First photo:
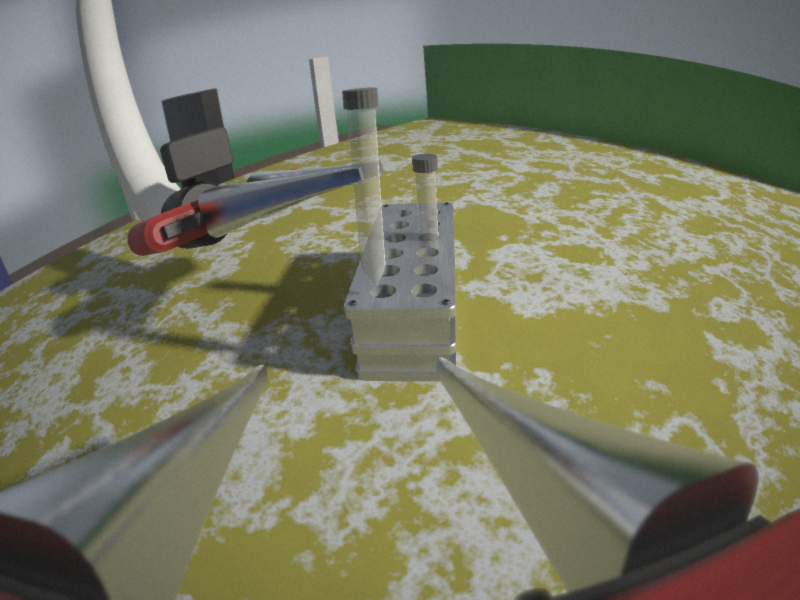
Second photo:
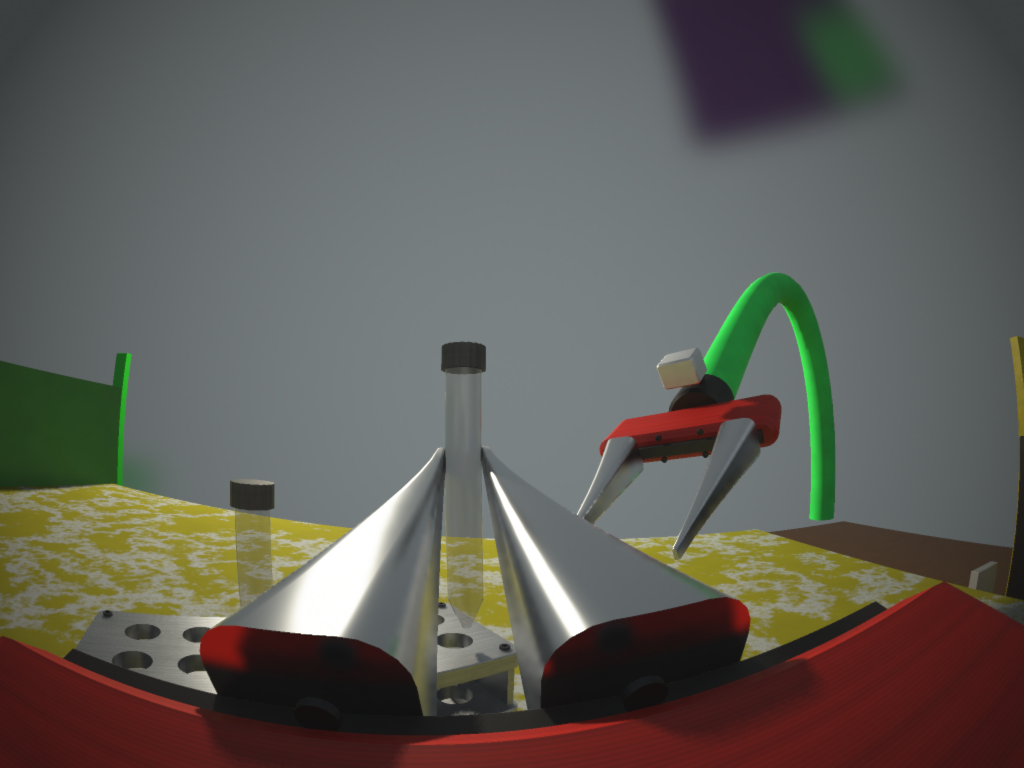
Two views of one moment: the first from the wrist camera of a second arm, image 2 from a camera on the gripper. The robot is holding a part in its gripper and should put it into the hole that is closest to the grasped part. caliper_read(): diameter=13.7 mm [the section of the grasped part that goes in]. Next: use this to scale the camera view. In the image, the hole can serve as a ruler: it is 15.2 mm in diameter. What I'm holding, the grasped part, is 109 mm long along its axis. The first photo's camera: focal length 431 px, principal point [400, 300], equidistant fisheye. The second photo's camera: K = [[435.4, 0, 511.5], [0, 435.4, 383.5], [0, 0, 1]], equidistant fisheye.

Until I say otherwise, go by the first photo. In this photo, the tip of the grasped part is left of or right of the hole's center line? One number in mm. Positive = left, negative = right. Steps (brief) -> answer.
Bottom at [374, 284], hole at [383, 291]
Gap along the axis ≈ 6.9 mm
Pushed straight in, it lands at [376, 294]
Its miss has a component of 7.4 px left
Scale that way ≈ 1.7 px/mm
Offset = 7.4 / 1.7 = 4.4 mm
Final answer: 4.4
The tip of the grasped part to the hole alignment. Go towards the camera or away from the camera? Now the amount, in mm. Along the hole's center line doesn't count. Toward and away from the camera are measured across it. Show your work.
The first photo: bottom at [374, 284], hole at [383, 291]
The second photo: bottom at [466, 627], hole at [453, 640]
Let g be the gap along the axis, d the offset away from the first photo's camera, and s the offset to the right in the first photo
s ≈ -4.4 mm
In the first photo it looks 4.4 mm out along the axis: 0.85 g + 0.53 d + 0.01 s = 4.4
In the second photo it looks 5.5 mm out along the axis: 0.9 g - 0.28 d + 0.33 s = 5.5
Solving: g = 6.9 mm, d = -2.7 mm
Final answer: 2.7 mm away
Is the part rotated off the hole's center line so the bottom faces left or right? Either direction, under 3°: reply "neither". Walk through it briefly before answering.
Bottom at [374, 284]
50 mm back along its center line: [368, 202]
If it were straight, that would be at [364, 203]
The difference has a component of 3.3 px right
At about 1.91 px/mm, that's 3.3 / 1.91 = 1.7 mm
Its rear end leans asin(1.7 / 50) = 2° that way, so its bottom points left
Final answer: neither
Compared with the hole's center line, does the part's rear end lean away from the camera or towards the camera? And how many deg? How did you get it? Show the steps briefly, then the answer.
If it were straight, the part would be seen about 59° from end-on
It's seen about 60° from end-on
Its rear end leans 60 - 59 = 1° away from the camera, so its bottom points towards the camera
Final answer: 1° away
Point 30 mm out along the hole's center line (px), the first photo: [377, 245]
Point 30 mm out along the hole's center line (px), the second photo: [454, 571]
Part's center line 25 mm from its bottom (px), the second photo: [464, 567]
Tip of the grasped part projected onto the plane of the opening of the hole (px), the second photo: [466, 642]
